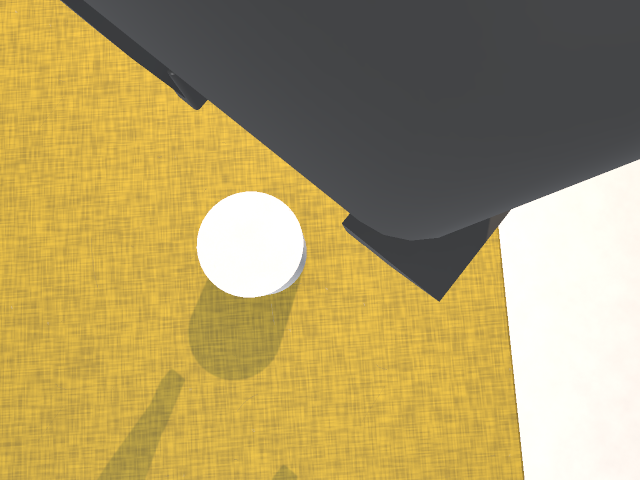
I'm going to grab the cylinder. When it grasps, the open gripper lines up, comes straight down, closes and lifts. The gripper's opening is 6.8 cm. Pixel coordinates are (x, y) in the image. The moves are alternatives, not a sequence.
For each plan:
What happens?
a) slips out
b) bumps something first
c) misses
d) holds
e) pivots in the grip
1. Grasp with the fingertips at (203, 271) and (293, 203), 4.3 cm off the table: d
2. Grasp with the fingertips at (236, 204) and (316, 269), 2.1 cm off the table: d
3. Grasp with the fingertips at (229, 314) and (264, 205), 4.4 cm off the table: b
